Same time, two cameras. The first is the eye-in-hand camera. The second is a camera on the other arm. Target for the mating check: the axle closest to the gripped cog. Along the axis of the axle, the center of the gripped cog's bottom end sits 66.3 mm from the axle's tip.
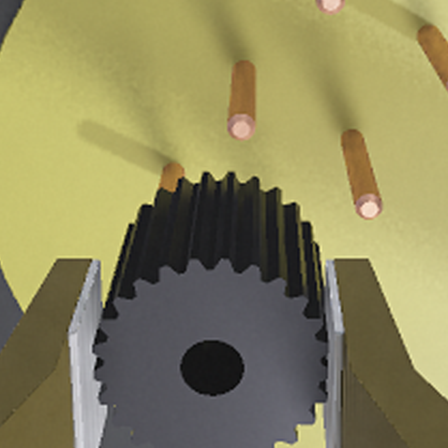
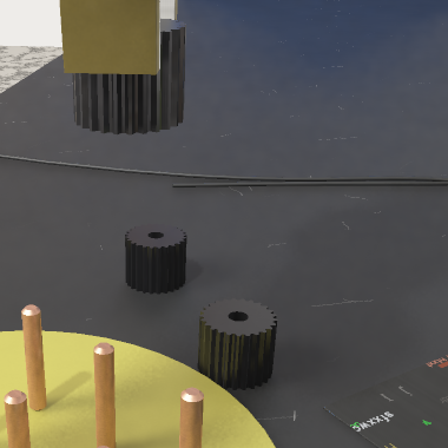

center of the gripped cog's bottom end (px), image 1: (220, 263)
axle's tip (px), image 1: (241, 129)
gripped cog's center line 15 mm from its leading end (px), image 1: (215, 328)
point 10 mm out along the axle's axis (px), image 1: (240, 148)
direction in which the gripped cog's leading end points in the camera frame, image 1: [0.00, -0.25, 0.97]
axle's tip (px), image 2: (103, 345)
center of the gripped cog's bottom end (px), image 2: (128, 119)
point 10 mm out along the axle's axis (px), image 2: (103, 315)
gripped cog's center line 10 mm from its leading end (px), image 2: (128, 78)
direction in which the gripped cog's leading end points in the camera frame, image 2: [0.03, 0.89, 0.46]
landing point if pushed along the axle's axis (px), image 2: (130, 345)
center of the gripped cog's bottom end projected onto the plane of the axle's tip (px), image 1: (233, 95)

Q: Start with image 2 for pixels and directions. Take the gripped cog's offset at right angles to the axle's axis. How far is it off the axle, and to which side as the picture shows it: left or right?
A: 8 mm to the right

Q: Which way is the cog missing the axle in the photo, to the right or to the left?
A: It's missing it to the right.

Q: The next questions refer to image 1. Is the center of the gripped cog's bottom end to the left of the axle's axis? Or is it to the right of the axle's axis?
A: left
